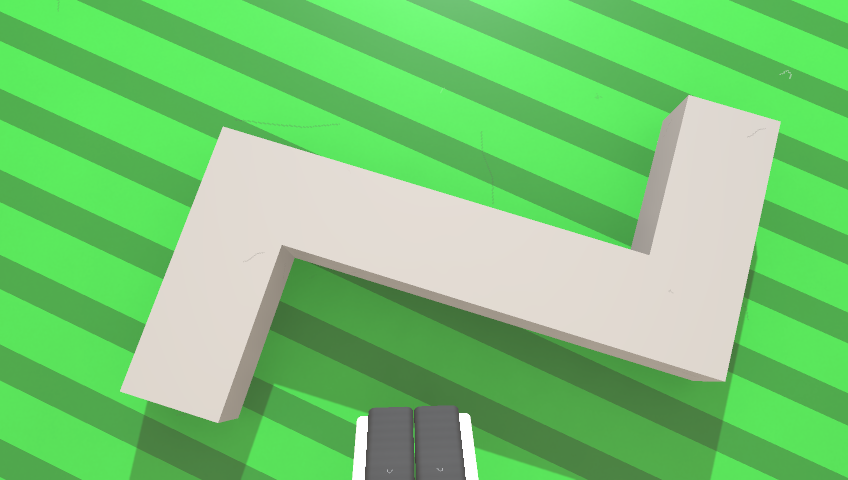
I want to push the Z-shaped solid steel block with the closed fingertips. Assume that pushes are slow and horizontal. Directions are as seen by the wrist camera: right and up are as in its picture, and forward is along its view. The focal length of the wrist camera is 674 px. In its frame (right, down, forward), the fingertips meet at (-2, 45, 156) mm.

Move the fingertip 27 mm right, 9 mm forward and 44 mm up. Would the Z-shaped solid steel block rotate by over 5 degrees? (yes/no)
yes

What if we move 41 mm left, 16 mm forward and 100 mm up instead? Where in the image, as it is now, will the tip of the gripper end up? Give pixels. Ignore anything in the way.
(252, 25)

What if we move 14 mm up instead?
(414, 374)

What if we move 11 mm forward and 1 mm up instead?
(414, 420)
